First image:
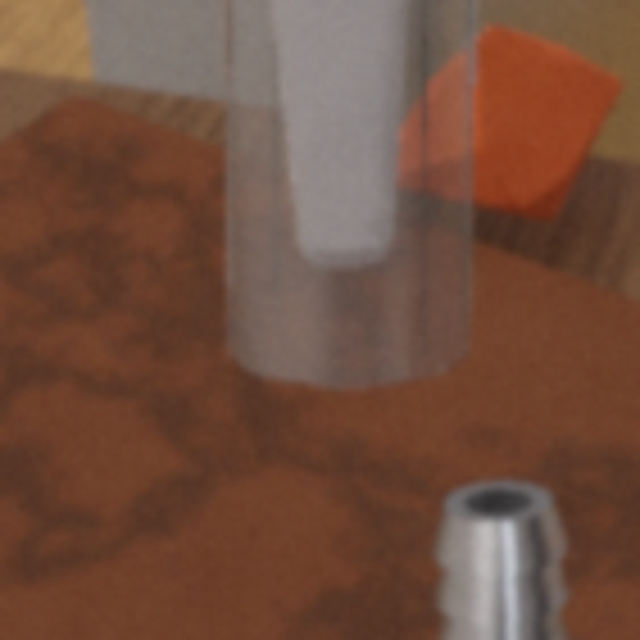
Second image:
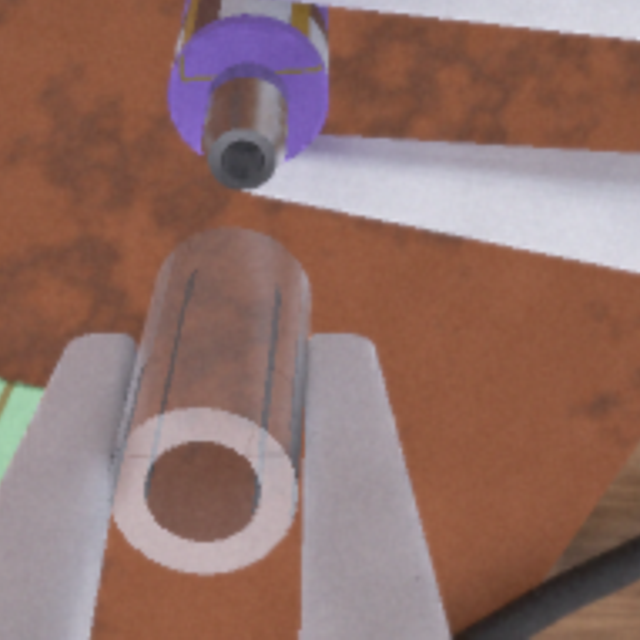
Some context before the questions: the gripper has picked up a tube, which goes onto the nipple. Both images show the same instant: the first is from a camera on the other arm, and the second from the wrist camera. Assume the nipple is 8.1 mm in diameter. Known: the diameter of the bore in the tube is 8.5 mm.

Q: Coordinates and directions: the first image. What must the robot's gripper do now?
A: Tilt the tube's back end 2 degrees to the left, pivoting on its leading end. Move the tube 8.2 mm to the right. Then slide it straight on.
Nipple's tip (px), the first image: (498, 501)
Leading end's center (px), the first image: (350, 353)
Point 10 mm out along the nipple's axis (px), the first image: (493, 340)
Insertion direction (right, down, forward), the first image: [0.01, 0.97, 0.22]
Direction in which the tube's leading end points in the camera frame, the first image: [-0.02, 0.98, 0.19]
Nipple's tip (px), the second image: (242, 160)
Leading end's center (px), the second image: (232, 297)
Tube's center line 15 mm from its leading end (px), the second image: (217, 397)
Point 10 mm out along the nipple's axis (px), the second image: (237, 216)
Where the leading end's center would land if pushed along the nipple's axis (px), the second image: (238, 239)
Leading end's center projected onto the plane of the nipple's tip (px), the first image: (357, 507)
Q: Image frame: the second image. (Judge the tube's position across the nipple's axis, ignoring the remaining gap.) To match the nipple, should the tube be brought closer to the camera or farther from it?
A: Closer
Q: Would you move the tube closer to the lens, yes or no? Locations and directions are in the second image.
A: Yes
